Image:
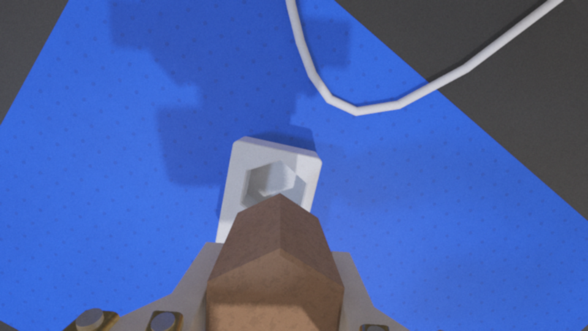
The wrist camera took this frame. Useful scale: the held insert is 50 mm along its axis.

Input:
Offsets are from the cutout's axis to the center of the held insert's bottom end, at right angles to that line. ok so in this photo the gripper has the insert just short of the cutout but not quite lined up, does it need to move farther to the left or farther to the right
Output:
farther to the left
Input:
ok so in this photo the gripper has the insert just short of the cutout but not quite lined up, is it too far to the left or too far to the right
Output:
too far to the right
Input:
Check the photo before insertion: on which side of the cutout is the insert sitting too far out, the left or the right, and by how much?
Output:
The right, 4.7 mm
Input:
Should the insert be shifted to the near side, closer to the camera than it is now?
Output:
Yes
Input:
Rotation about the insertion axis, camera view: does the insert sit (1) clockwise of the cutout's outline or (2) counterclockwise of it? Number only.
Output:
2
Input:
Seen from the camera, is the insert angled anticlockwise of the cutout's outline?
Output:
Yes
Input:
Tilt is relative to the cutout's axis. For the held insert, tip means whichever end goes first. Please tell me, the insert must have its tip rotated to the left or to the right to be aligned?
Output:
To the right.
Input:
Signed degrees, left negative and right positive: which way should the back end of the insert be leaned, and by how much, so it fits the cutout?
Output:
-2°
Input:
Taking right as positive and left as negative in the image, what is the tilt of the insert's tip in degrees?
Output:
-2°
